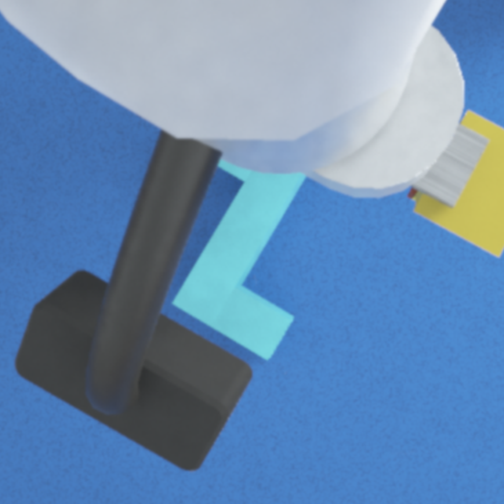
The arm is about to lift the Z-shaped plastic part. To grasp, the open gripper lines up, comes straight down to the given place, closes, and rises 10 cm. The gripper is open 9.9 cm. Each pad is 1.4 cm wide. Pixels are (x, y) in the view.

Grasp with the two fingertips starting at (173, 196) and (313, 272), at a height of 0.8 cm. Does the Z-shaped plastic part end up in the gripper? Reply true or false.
true
